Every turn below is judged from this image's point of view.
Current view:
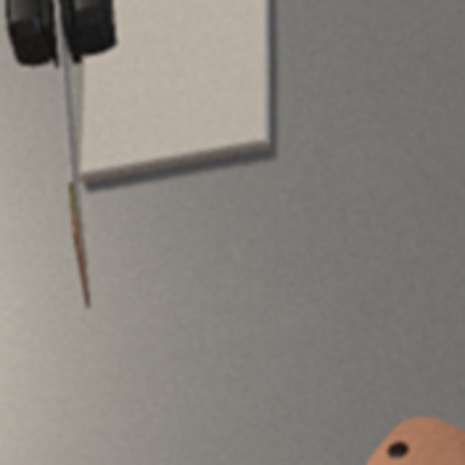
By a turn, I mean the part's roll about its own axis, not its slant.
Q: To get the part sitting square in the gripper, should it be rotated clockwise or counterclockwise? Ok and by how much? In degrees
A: Counterclockwise, 5°
